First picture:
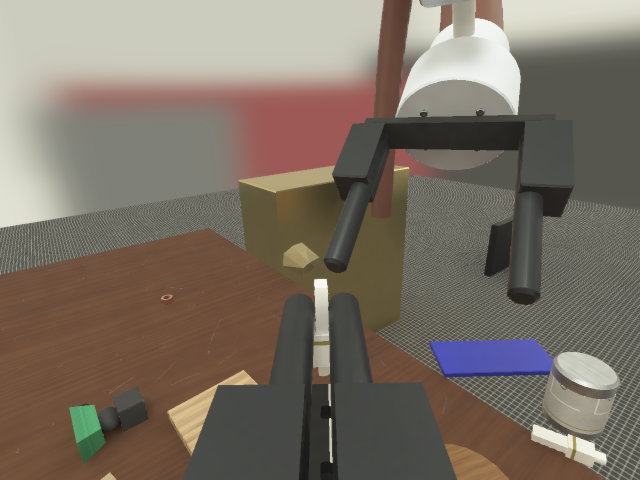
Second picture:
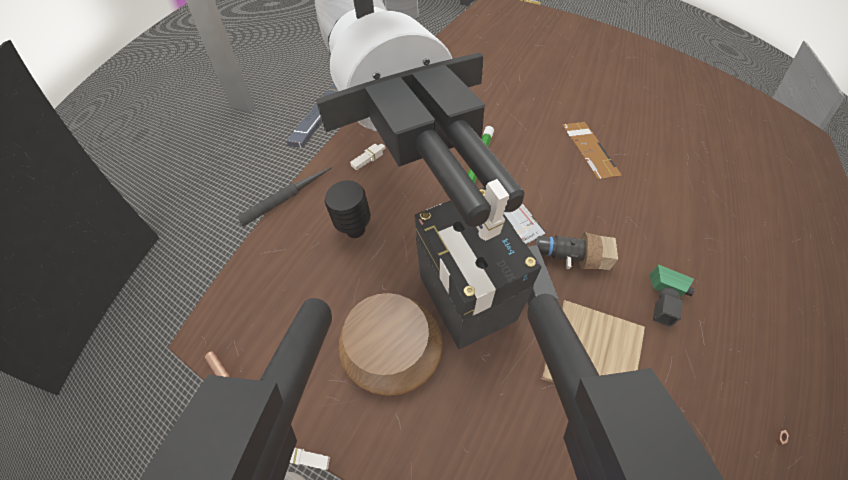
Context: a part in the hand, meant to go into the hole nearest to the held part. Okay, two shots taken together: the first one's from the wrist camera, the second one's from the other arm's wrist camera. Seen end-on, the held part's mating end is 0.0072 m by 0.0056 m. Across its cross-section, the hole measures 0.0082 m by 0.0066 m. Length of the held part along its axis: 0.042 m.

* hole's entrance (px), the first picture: (326, 412)
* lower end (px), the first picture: (323, 371)
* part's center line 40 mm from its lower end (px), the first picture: (320, 288)
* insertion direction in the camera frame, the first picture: [0.03, 0.93, 0.35]
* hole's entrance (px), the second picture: (482, 262)
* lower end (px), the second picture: (485, 234)
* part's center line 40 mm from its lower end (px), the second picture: (497, 191)
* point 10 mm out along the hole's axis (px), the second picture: (483, 254)
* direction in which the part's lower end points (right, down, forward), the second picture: [-0.01, 0.46, 0.89]
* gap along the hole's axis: 2.66 cm
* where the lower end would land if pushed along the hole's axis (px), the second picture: (480, 258)
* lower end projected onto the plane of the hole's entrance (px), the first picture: (324, 416)

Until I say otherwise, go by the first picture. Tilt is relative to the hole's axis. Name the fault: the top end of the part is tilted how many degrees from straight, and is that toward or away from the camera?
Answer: 5.9 degrees away from the camera

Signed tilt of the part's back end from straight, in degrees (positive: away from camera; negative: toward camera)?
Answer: +5.9°

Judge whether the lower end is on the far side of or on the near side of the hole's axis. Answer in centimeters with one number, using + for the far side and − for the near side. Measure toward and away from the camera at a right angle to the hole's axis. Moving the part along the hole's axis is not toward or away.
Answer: -0.26

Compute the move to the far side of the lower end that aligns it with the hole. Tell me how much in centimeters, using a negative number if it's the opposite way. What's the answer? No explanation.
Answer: 0.26

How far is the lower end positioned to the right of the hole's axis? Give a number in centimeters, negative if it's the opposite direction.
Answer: -0.08

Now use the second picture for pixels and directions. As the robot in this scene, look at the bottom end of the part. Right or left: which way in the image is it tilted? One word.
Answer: left

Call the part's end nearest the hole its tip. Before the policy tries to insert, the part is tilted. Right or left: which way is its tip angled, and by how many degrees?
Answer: Left, 3.7 degrees
